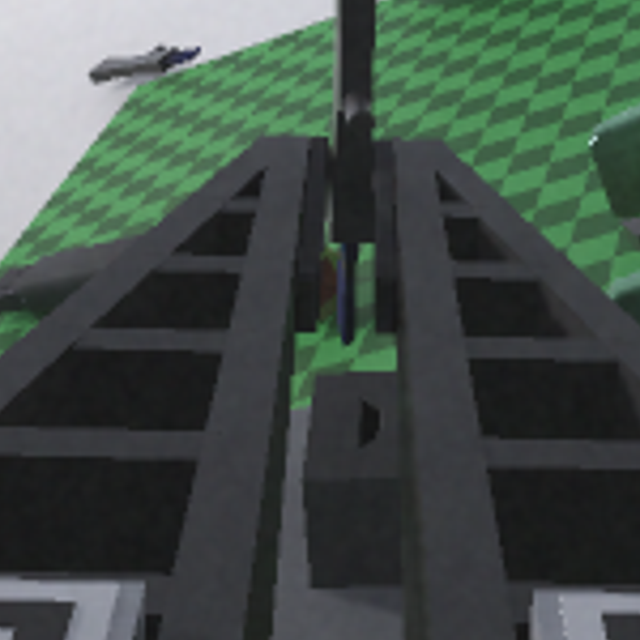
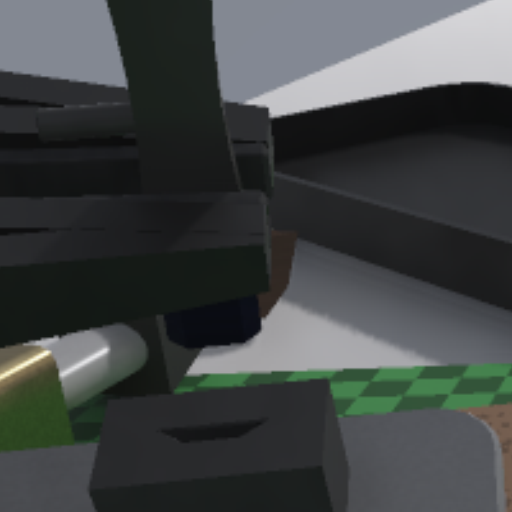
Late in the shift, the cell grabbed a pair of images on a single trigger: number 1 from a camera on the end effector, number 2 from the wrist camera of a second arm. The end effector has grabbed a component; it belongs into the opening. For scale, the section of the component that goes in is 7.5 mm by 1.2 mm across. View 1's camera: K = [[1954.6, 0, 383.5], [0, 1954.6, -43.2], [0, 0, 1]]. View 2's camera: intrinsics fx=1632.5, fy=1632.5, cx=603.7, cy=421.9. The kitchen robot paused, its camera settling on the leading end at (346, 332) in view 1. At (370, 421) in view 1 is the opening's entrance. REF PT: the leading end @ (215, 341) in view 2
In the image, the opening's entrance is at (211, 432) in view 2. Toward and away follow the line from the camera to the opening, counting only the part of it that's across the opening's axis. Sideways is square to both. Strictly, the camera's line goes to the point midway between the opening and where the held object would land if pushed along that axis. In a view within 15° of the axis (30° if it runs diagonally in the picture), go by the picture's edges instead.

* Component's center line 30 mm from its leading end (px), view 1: (354, 10)
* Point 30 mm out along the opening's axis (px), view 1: (349, 114)
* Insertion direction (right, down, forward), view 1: [0.06, 0.96, 0.28]
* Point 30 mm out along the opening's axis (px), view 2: (117, 120)
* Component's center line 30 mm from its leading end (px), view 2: (164, 19)
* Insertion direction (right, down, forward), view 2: [0.06, 0.74, 0.66]
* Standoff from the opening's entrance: 8.1 mm
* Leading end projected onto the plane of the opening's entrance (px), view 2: (237, 415)
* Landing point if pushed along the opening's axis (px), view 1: (351, 411)
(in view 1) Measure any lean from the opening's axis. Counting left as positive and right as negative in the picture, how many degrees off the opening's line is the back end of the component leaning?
-5°
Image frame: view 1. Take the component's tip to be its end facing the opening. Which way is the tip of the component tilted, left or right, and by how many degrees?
Left, 5 degrees
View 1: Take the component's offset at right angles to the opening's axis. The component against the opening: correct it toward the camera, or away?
toward the camera
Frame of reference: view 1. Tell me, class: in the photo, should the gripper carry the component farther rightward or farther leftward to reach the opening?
It should carry it farther rightward.
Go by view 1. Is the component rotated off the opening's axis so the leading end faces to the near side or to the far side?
Near side
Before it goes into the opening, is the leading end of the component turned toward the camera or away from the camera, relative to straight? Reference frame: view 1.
toward
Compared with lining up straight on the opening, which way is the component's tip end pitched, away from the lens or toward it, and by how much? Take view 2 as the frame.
Away from the lens, 6°
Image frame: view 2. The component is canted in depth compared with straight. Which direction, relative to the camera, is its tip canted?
Away from the camera
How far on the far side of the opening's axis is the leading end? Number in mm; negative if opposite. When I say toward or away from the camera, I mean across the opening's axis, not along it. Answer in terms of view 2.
1.2
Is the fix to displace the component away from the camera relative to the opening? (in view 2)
No
